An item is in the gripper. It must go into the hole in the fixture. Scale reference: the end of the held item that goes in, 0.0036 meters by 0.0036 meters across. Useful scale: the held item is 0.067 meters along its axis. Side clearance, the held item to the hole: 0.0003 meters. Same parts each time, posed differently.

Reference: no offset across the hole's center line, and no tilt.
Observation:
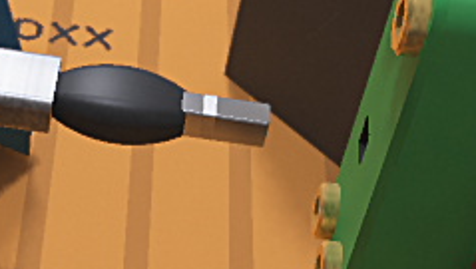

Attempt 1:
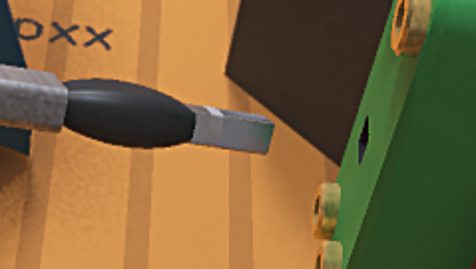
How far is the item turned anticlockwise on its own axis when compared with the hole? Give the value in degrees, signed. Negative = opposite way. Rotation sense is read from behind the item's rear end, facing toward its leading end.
27

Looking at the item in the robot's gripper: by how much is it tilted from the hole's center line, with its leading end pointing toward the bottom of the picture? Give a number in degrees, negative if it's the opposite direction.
0

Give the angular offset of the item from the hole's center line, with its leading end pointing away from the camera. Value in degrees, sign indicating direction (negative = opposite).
16
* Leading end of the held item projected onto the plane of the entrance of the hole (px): (367, 150)
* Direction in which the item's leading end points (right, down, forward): [0.95, 0.12, 0.27]

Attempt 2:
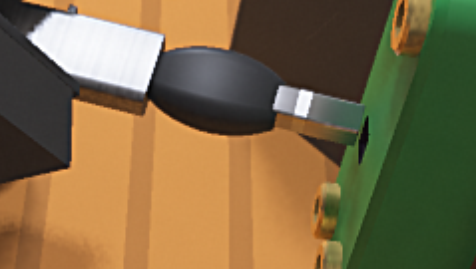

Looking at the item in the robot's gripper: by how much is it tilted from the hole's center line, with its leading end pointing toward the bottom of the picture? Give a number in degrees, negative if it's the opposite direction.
5

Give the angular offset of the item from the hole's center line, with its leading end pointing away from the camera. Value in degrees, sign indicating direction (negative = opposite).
-9
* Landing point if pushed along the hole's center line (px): (365, 127)
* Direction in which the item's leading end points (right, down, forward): [0.95, 0.26, -0.15]

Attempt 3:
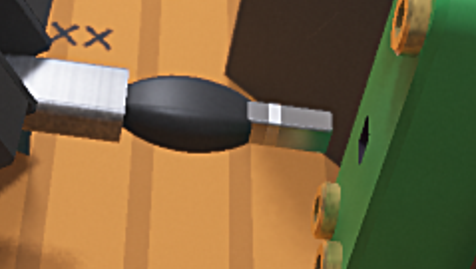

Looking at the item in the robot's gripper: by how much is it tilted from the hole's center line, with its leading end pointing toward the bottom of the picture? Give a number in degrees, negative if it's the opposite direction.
-1

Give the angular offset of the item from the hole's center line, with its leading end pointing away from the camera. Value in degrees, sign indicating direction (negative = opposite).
1
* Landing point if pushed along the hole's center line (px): (354, 136)
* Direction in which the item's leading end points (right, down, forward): [0.99, 0.13, 0.01]

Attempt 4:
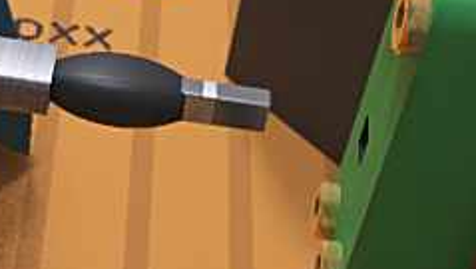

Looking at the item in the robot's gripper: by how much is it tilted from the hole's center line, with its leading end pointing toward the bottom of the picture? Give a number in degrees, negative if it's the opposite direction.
0

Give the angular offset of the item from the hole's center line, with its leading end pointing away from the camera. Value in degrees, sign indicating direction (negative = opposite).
0
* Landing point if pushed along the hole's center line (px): (368, 126)
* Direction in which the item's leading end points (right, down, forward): [0.99, 0.15, -0.01]

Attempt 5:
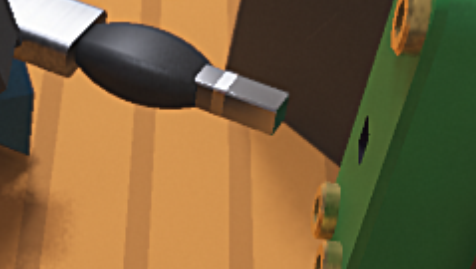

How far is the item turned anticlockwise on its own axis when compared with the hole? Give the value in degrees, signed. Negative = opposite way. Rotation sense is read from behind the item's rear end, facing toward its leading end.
0

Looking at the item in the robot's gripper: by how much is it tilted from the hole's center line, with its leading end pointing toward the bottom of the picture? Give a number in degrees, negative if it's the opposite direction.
11

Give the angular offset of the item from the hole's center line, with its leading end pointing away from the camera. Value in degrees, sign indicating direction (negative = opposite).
-20
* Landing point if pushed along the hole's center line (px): (375, 129)
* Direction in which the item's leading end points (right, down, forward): [0.87, 0.37, -0.32]

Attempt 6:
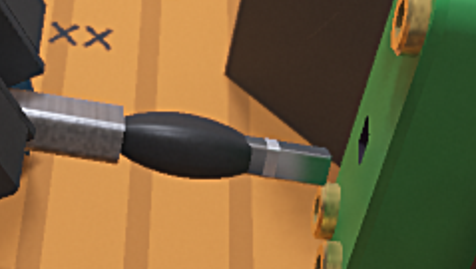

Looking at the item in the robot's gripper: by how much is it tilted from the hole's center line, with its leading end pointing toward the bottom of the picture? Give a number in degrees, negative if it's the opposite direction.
1

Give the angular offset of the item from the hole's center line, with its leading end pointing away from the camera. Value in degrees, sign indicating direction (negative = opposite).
4
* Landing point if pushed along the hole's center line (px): (352, 171)
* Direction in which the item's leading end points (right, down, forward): [0.99, 0.15, 0.06]

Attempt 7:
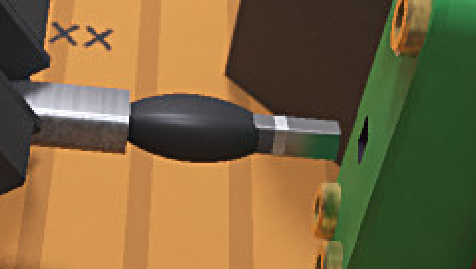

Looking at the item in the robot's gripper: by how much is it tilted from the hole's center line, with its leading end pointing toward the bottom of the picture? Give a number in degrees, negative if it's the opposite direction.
-3

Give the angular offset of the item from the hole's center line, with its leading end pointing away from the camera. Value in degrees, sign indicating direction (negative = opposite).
1
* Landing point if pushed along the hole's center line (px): (356, 144)
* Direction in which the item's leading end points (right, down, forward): [1.00, 0.09, 0.00]
